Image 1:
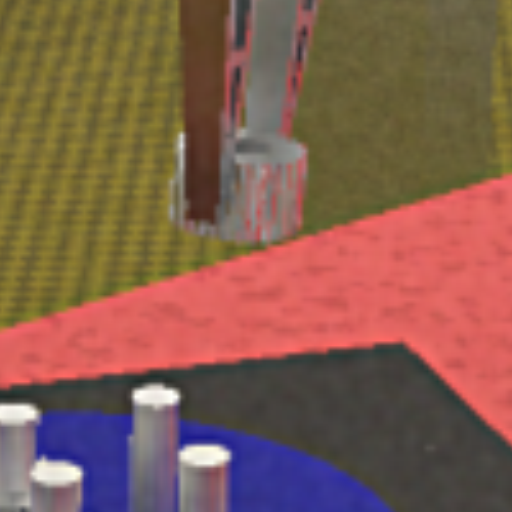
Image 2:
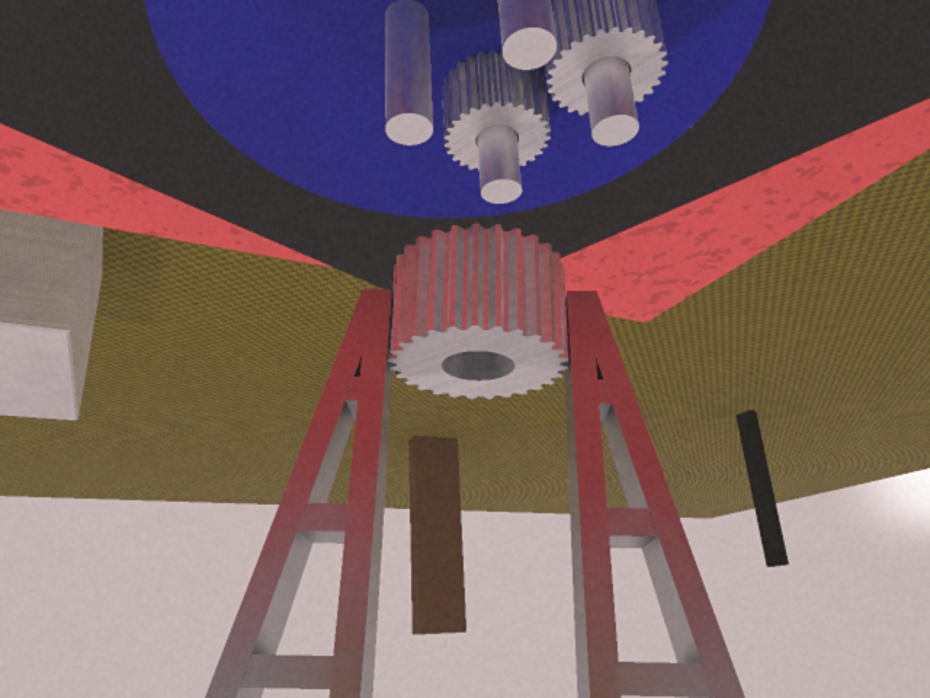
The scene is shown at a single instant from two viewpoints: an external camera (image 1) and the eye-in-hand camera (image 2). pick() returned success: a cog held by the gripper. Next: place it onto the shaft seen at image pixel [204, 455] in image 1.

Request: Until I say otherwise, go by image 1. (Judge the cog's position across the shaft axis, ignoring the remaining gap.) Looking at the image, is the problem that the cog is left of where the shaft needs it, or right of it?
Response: It's right of it.

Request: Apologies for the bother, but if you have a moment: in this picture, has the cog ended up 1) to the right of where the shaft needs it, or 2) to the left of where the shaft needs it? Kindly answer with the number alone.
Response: 1

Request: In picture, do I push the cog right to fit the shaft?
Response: No

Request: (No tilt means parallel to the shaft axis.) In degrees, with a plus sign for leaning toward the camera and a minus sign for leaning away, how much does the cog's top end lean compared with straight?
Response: -3°

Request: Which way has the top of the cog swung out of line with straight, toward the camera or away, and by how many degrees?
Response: Away from the camera, 3°

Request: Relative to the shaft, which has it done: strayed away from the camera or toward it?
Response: away

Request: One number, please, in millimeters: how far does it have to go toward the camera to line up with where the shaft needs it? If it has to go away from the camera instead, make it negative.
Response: +9.6 mm

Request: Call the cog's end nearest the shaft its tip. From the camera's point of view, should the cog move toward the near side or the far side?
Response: Toward the near side.

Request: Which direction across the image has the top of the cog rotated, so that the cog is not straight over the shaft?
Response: Right

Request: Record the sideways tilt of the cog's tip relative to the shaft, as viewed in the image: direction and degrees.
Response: Left, 4°
